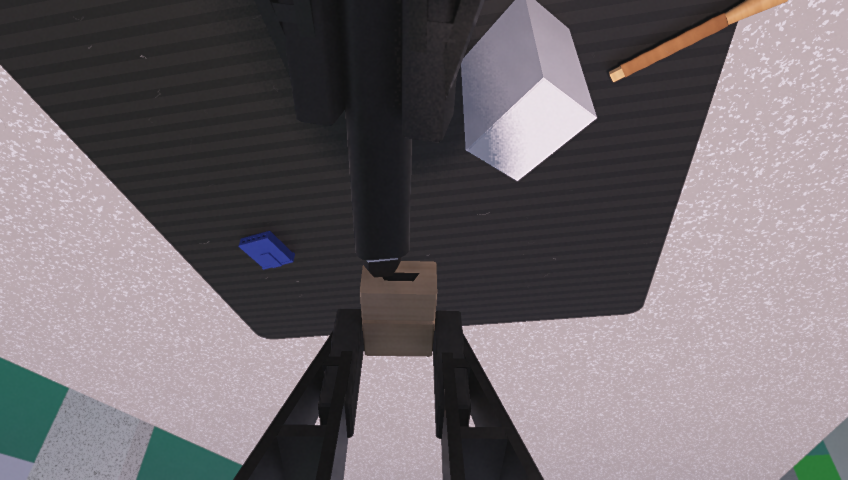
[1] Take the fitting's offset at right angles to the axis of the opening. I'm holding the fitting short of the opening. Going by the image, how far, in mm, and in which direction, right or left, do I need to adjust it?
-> 4 mm, right
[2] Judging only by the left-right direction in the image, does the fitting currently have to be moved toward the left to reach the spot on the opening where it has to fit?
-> No
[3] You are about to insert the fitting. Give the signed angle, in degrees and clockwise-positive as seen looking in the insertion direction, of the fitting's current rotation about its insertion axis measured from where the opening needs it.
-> -10°
